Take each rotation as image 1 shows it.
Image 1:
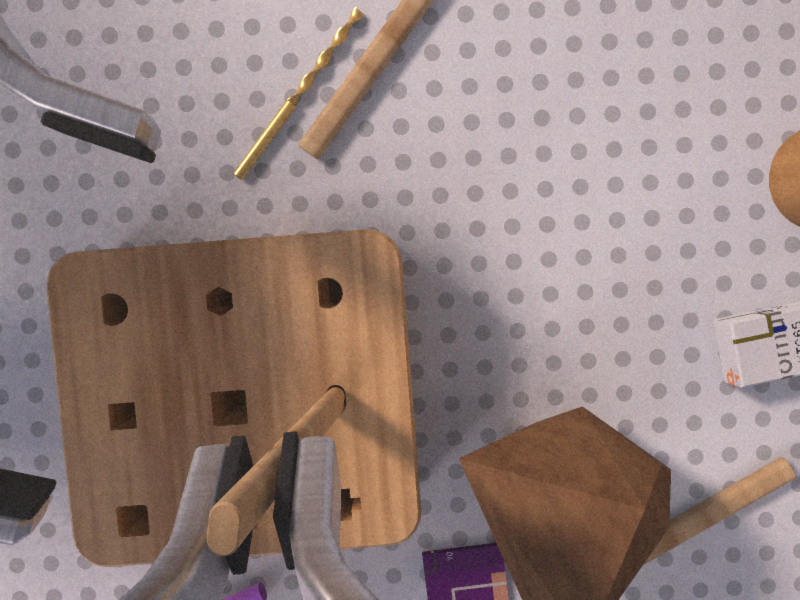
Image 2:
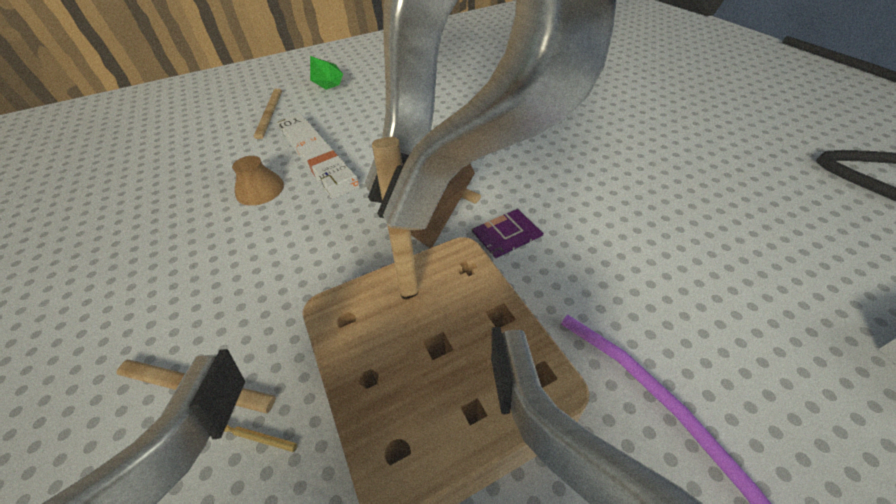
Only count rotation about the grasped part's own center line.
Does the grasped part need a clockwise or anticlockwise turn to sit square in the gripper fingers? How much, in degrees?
11.6° anticlockwise
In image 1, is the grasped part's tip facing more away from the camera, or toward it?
Away
